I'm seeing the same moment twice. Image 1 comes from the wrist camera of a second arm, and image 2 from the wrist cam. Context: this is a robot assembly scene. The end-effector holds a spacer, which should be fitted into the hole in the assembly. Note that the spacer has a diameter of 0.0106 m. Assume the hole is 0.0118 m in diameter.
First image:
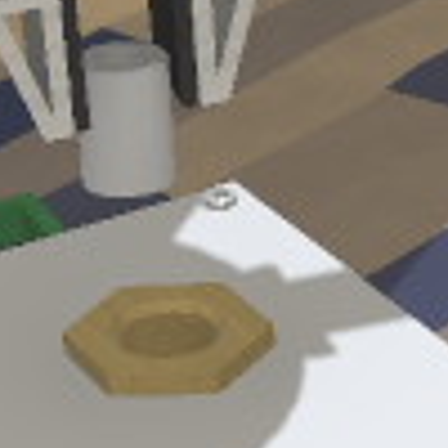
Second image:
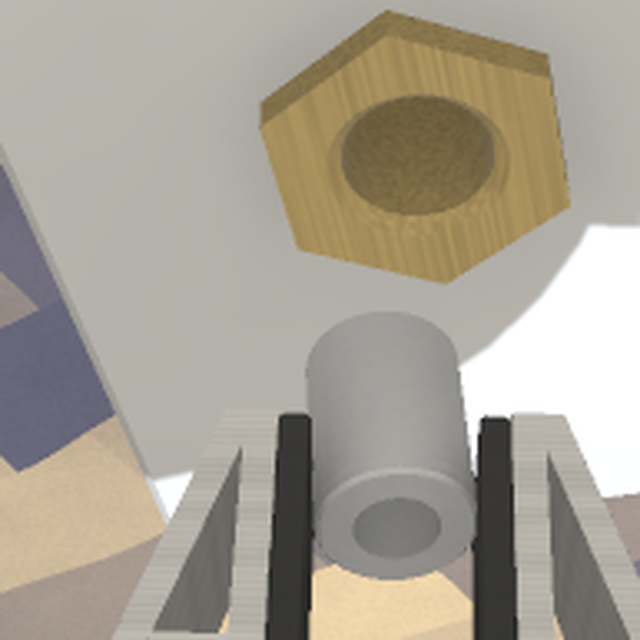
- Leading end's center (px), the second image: (382, 369)
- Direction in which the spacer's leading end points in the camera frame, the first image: [0.11, 0.91, 0.40]
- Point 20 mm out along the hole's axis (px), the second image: (427, 359)
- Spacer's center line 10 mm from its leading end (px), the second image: (391, 472)
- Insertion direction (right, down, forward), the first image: [0.14, 0.87, 0.47]
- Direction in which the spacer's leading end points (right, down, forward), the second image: [-0.06, -0.73, 0.68]
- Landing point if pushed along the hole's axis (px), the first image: (142, 334)
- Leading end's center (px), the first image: (128, 179)
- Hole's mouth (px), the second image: (418, 168)
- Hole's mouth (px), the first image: (167, 328)

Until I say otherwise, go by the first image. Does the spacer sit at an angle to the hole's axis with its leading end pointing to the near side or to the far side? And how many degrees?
5° to the near side

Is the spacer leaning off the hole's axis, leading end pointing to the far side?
No

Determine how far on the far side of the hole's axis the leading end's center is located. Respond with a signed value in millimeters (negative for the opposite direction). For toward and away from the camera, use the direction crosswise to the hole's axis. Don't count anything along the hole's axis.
-1

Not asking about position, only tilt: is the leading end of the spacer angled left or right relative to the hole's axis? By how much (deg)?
1° left
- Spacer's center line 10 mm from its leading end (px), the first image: (123, 98)
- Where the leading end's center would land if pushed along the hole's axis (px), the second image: (376, 171)

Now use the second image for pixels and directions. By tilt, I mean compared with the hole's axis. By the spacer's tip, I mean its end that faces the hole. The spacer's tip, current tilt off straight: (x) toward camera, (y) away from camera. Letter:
y
